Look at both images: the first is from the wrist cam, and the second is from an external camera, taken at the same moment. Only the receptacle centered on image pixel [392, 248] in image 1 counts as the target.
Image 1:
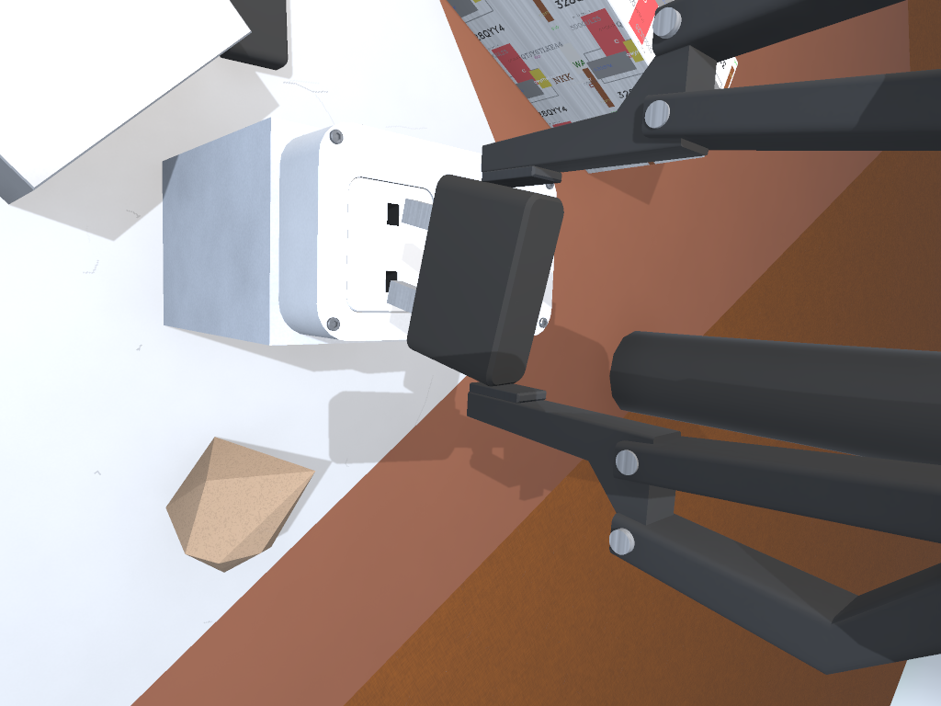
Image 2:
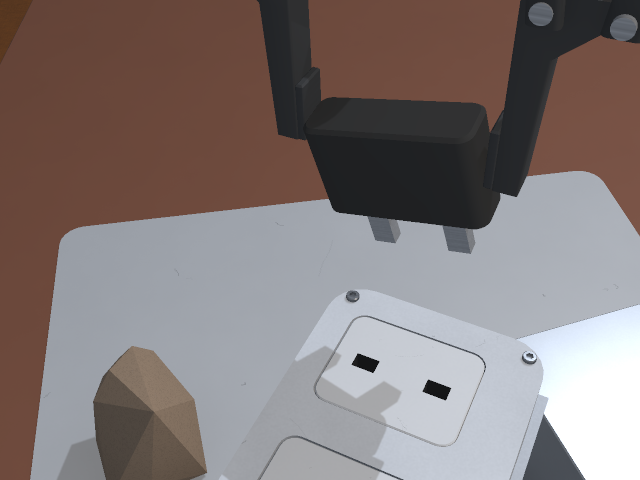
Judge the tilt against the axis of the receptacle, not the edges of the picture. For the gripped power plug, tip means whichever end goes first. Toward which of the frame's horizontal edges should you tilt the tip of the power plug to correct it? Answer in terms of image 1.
Toward the bottom edge
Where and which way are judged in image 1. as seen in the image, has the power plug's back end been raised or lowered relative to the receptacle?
it's been lowered.
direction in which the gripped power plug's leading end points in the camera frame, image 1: [-0.73, -0.32, 0.60]
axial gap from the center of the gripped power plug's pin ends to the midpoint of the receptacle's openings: 33.4 mm
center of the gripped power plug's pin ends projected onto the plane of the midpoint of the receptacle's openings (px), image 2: [415, 321]
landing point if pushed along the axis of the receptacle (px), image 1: [335, 254]
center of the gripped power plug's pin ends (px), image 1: [400, 251]
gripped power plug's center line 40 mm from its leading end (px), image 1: [514, 290]
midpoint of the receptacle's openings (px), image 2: [400, 376]
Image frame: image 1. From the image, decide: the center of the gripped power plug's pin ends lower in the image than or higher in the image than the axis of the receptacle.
lower
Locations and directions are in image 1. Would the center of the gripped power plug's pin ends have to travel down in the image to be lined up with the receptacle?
no
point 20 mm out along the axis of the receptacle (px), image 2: [405, 331]
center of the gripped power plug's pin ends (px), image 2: [424, 243]
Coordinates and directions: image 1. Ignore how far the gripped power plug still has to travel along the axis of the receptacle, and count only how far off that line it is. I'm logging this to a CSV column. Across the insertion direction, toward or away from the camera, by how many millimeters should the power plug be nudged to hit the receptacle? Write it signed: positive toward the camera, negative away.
-21.4
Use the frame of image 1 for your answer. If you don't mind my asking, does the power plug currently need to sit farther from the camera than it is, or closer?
farther
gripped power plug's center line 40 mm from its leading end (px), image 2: [393, 129]
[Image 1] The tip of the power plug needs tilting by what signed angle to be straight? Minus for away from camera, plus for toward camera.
-5°
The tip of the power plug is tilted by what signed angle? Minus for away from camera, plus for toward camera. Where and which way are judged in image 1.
+5°
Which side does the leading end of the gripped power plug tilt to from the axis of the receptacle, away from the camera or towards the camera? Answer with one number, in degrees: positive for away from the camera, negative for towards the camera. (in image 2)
3
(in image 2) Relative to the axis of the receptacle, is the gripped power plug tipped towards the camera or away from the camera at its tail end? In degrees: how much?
towards, 3°
